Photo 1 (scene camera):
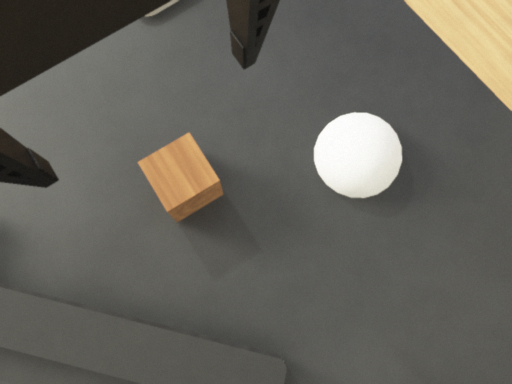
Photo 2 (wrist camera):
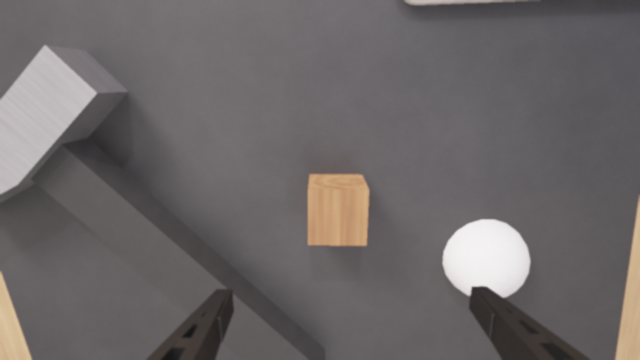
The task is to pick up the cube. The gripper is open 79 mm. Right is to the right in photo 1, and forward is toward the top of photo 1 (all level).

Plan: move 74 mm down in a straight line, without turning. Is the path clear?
Yes.
